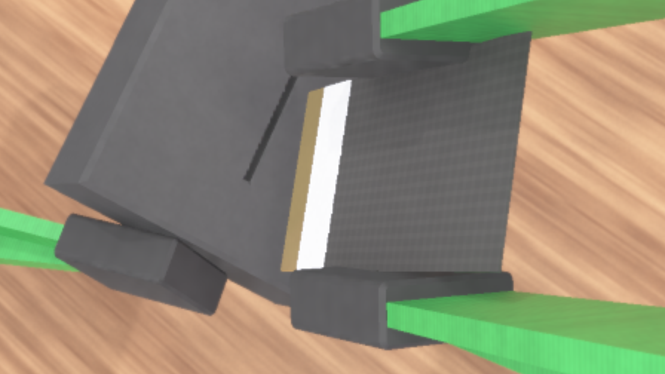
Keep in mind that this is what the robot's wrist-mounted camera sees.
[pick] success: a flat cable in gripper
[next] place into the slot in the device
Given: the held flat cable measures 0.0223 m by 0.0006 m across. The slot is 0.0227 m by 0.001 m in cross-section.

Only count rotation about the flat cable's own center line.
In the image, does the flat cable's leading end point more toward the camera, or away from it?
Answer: away
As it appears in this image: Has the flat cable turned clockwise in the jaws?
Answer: yes
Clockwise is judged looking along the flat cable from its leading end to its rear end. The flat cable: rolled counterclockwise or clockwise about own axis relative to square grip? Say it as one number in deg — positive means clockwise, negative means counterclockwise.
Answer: -14
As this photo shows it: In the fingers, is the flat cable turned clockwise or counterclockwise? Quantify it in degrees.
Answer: clockwise, 14 degrees
